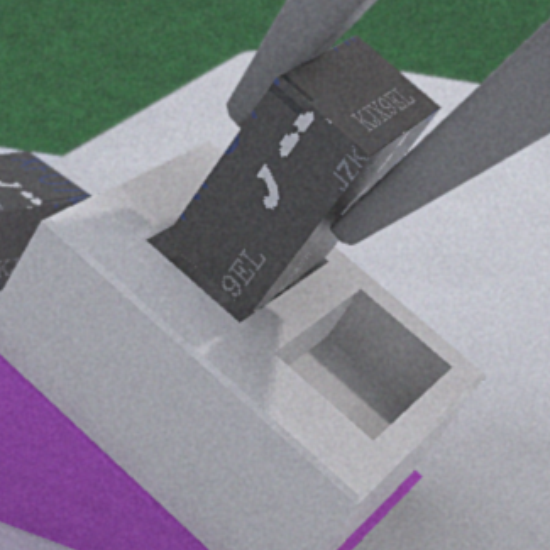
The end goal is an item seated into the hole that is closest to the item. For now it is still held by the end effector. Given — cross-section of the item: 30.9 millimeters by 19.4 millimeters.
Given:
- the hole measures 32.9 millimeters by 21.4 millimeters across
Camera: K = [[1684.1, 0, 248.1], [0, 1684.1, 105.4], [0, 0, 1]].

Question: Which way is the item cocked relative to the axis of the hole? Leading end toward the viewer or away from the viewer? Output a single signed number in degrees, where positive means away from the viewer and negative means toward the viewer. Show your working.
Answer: If it were straight, the item would be seen about 58° from end-on
It's seen about 58° from end-on
Its back end leans 58 - 58 = 0°
Final answer: 0

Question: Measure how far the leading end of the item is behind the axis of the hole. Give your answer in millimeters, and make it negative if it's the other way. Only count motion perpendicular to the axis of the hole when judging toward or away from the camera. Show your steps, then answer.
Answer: Leading end at [249, 247], hole at [240, 251]
Gap along the axis ≈ 1.8 mm
Pushed straight in, it lands at [244, 254]
Its miss has a component of 0.6 px toward the viewer
Scale that way ≈ 3.09 px/mm
Offset = 0.6 / 3.09 = 0.2 mm
Final answer: -0.2
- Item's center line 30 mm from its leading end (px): [340, 123]
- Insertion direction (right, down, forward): [-0.46, 0.75, 0.47]
